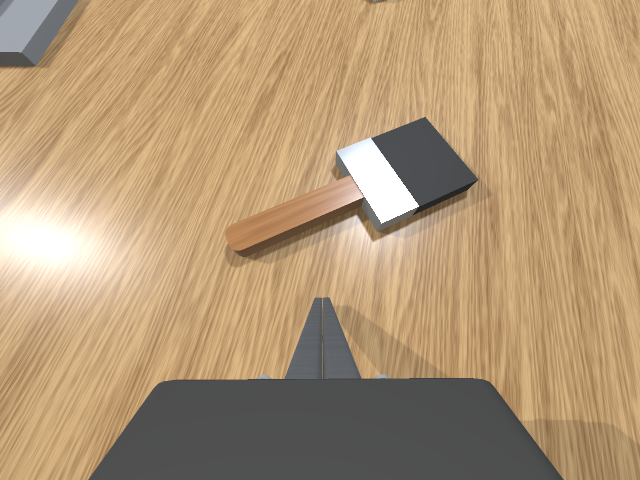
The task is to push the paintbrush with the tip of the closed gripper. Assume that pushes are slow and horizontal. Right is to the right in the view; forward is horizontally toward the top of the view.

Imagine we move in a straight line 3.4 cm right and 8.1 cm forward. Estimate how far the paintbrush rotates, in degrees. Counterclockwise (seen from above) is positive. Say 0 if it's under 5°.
0
